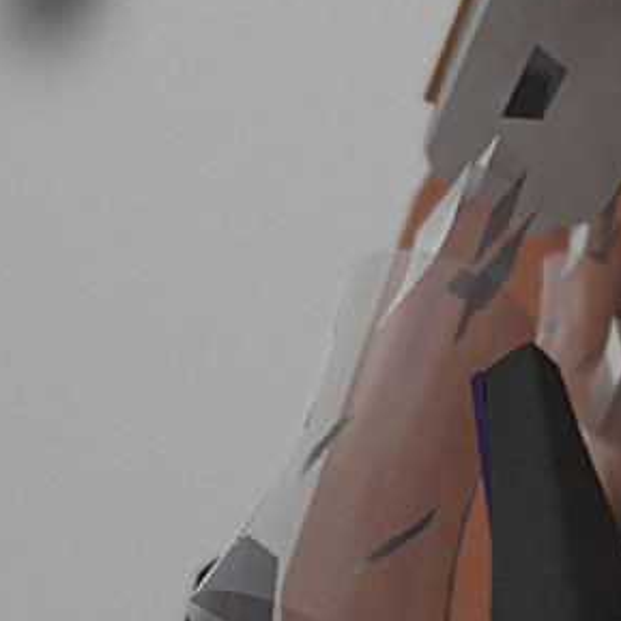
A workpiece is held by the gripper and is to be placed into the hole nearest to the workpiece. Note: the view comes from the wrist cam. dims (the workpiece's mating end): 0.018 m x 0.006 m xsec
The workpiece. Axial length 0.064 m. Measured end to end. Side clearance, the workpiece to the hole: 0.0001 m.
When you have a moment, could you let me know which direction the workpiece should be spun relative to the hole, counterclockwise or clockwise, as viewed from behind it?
Counterclockwise
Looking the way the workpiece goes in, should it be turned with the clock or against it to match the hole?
Against it
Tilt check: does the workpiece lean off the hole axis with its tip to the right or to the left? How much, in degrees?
Right, 5 degrees
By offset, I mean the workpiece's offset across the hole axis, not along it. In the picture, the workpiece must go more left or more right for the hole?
More right
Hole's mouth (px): (536,88)
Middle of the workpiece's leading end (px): (492,174)
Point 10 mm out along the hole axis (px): (526,135)
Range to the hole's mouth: 15.9 cm
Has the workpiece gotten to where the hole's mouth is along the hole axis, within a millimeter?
No
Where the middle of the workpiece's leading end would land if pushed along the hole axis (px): (516,78)
